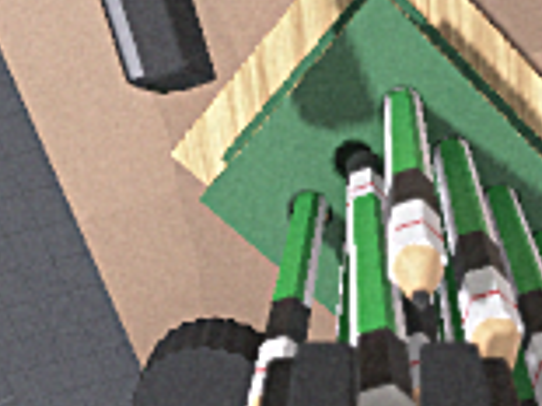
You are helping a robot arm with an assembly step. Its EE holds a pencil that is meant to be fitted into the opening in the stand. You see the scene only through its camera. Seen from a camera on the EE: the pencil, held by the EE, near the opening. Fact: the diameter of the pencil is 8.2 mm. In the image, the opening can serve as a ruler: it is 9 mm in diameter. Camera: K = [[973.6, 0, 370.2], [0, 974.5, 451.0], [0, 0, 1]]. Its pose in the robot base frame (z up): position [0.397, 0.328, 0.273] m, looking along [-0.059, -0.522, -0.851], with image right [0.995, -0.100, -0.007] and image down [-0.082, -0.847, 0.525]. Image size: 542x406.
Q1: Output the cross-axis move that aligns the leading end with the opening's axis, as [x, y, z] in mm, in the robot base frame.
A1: [-2.0, 1.0, 0.0]
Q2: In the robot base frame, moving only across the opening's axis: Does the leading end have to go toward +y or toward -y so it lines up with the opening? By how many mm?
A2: 1.0 mm +y
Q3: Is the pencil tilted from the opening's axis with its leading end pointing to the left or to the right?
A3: left
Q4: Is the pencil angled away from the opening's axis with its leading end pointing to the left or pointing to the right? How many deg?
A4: 2 deg left
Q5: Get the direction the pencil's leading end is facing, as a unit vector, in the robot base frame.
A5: [-0.04, 0.00, -1.00]
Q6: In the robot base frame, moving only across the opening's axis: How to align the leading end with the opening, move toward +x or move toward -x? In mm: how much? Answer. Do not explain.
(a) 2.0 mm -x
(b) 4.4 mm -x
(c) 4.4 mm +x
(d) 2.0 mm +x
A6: a
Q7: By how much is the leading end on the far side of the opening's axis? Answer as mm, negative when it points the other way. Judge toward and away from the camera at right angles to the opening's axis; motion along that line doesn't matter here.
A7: 0.7
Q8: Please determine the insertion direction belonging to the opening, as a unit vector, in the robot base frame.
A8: [0.00, 0.00, -1.00]
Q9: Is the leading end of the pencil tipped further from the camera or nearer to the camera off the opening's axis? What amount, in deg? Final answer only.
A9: 0 deg
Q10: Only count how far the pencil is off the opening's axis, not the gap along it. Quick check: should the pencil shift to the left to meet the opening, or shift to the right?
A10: It should shift to the left.
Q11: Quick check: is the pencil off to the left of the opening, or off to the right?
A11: It's off to the right.
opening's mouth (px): [354, 162]
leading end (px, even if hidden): [364, 168]
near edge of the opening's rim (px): [355, 141]
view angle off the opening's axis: 15 deg
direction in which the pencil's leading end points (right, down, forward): [-0.03, -0.52, 0.85]
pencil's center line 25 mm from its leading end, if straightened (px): [362, 203]
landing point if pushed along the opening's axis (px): [364, 166]
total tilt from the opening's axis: 2 deg
